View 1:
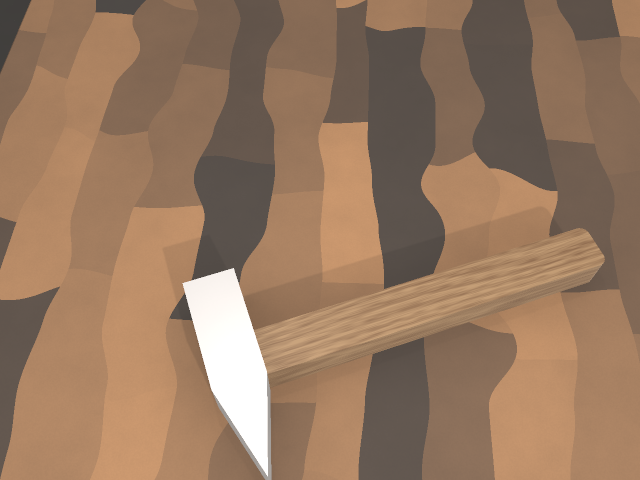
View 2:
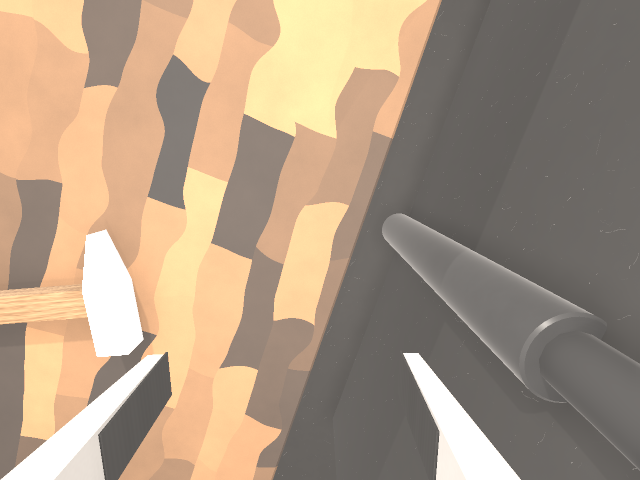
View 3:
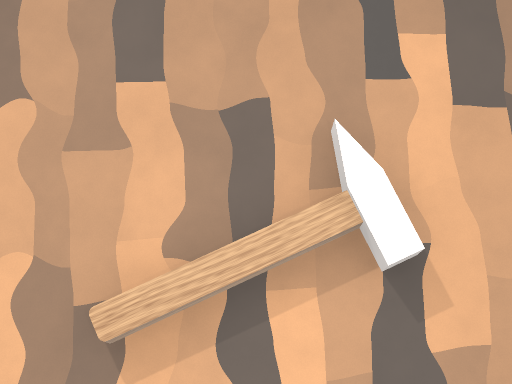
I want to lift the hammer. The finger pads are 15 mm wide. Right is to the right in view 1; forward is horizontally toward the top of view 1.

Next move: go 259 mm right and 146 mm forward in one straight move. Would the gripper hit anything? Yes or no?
No
